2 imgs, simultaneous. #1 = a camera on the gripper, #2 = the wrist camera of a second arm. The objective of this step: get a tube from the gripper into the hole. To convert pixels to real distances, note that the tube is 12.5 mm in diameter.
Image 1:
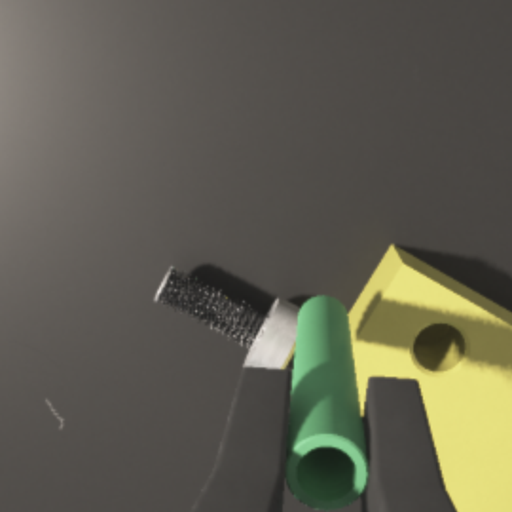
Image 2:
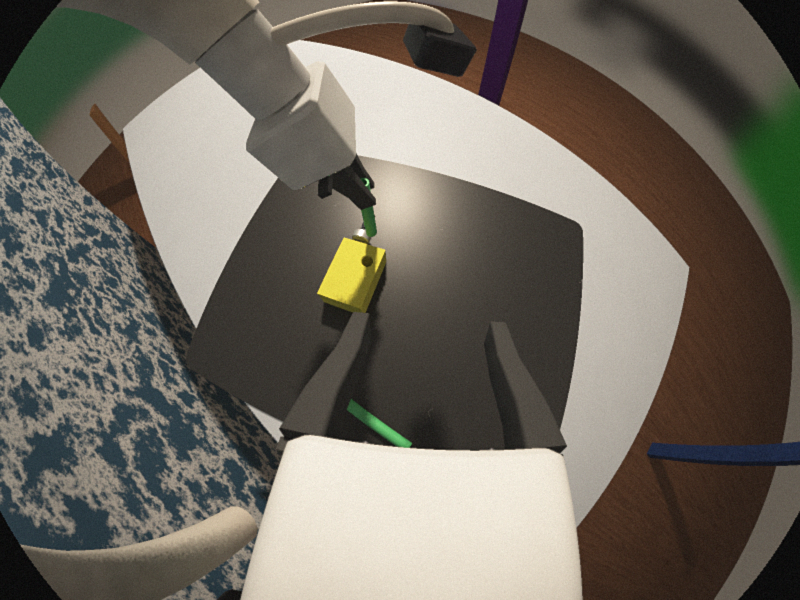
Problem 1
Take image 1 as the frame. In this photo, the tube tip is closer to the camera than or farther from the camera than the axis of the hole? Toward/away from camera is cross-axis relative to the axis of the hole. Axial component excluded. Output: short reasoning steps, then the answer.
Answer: Image 1: tip at (323, 320), hole at (439, 349)
Image 2: tip at (371, 232), hole at (367, 261)
Let g be the gap along the axis, d the offset away from image 1's camera, and s the offset to the right in image 1
s ≈ -25.7 mm
In image 1 it looks -18.9 mm out along the axis: 0.33 g + 0.93 d + 0.17 s = -18.9
In image 2 it looks 30.7 mm out along the axis: 0.46 g - 0.21 d - 0.86 s = 30.7
Solving: g = 9.9 mm, d = -19.2 mm
Final answer: closer
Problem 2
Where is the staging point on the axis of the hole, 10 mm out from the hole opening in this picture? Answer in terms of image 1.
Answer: (446, 360)
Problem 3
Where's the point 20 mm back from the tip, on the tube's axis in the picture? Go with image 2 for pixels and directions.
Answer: (369, 222)
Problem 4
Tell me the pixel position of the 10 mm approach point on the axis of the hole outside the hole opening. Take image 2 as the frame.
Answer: (366, 256)
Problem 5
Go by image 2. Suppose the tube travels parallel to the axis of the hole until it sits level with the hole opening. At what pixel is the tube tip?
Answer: (372, 236)
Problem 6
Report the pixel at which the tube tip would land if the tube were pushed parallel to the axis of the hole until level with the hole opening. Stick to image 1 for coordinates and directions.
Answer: (322, 310)
